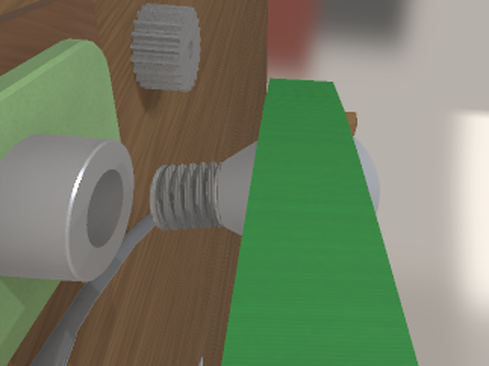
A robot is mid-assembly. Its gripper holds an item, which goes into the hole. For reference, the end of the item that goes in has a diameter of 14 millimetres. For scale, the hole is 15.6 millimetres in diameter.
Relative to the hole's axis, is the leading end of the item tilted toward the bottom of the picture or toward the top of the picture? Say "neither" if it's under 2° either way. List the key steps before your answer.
Leading end at [163, 196]
30 mm back along its center line: [303, 189]
If it were straight, that would be at [303, 207]
The difference has a component of 17.3 px toward the top of the picture
At about 4.89 px/mm, that's 17.3 / 4.89 = 3.5 mm
Its rear end leans asin(3.5 / 30) = 7° that way, so its leading end points toward the bottom of the picture
=> down
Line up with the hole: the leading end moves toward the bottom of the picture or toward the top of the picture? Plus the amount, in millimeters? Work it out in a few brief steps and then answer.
Leading end at [163, 196], hole at [106, 207]
Gap along the axis ≈ 10.3 mm
Pushed straight in, it lands at [114, 193]
Its miss has a component of 14.9 px toward the top of the picture
Scale that way ≈ 5.01 px/mm
Offset = 14.9 / 5.01 = 3.0 mm
=> down, 3.0 mm
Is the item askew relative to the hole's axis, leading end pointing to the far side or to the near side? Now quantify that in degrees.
far side, 7°
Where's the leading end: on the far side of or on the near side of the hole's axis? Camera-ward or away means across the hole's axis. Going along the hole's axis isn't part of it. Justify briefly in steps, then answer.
Leading end at [163, 196], hole at [106, 207]
Gap along the axis ≈ 10.3 mm
Pushed straight in, it lands at [114, 193]
Its miss has a component of 5.1 px to the far side
Scale that way ≈ 2.04 px/mm
Offset = 5.1 / 2.04 = 2.5 mm
=> far side
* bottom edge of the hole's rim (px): [99, 247]
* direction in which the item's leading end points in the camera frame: [-0.99, 0.07, 0.08]
